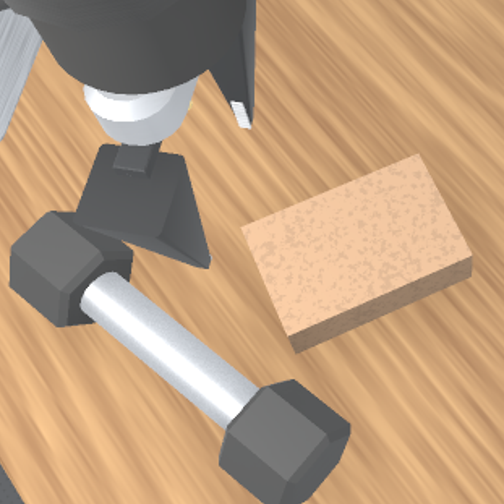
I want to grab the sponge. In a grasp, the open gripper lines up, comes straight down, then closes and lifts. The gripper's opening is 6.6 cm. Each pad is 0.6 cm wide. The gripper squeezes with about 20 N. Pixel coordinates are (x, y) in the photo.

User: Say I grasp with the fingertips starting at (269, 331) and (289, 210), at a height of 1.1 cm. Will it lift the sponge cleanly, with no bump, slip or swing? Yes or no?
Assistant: No
